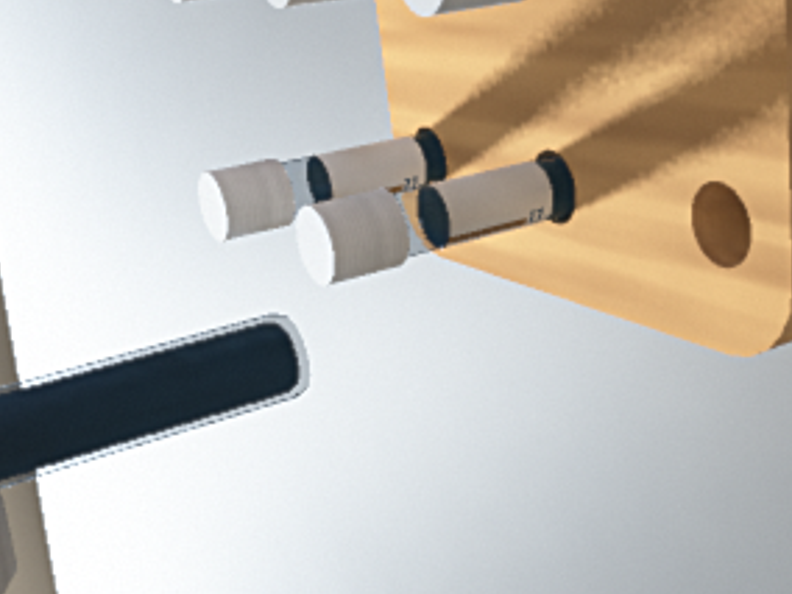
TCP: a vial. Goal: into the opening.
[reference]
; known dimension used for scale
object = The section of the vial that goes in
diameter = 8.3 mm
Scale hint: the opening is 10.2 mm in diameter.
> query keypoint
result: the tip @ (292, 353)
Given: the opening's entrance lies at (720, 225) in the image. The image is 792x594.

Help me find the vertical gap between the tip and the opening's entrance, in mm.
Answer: 53.8 mm

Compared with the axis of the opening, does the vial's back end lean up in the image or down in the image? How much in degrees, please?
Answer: 0°

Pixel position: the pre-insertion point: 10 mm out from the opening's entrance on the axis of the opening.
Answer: (653, 244)

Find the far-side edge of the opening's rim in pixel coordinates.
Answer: (693, 232)

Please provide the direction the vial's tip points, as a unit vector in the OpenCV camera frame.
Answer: [0.82, -0.26, 0.51]

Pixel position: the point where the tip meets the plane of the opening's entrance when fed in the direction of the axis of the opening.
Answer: (717, 230)

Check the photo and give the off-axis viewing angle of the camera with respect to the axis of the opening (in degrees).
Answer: 50°

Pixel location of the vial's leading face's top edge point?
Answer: (281, 315)

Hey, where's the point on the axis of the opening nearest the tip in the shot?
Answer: (293, 347)

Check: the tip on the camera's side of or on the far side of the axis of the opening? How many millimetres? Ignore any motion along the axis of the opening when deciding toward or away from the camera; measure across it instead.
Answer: Far side, 0.7 mm

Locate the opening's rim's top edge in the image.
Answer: (708, 182)
